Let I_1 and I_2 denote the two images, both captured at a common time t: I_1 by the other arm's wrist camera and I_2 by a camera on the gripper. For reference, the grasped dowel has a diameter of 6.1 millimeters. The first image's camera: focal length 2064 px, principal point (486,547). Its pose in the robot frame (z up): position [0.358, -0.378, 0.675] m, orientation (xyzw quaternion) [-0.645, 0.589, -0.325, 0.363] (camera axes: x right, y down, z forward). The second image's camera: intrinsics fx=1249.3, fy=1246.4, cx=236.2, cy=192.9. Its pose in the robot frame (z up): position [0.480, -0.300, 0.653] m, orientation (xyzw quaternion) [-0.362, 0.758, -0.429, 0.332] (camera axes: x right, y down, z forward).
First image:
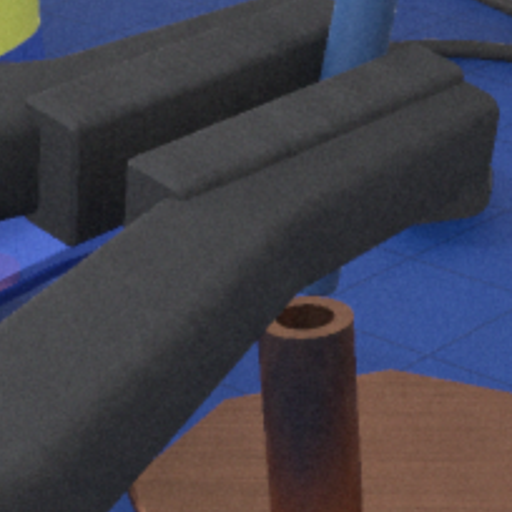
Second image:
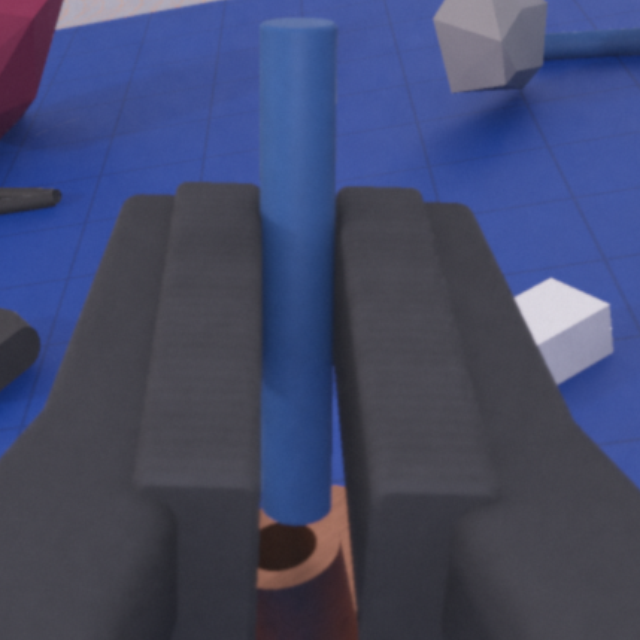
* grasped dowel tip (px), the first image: (309,284)
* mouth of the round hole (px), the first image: (304,316)
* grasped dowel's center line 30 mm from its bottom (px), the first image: (363,14)
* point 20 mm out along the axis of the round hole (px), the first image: (294,142)
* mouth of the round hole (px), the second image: (281,545)
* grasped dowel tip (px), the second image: (296,508)
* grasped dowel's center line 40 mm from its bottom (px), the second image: (298,54)
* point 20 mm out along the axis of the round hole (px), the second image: (238,360)
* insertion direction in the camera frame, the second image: [0.19, 0.89, 0.41]
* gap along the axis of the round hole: 5.0 mm
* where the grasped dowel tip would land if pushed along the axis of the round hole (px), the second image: (306,552)
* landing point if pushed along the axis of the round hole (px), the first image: (311,326)
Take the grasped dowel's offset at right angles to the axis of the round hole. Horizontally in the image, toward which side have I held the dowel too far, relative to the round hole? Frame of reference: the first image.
The right.
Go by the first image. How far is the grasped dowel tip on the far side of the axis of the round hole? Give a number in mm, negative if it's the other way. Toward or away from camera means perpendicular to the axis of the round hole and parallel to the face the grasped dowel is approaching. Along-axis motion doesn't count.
-2.5
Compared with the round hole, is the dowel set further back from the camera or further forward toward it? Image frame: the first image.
Further forward
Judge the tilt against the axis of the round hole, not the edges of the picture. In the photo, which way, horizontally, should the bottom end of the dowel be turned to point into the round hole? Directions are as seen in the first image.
Right
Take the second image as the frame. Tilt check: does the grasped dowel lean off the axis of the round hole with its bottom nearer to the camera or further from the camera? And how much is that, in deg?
nearer, 8°
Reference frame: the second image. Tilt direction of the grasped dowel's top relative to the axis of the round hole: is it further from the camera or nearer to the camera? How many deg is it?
further, 8°
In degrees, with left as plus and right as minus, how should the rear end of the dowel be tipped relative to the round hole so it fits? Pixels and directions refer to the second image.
+11°
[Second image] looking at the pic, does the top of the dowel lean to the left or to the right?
right
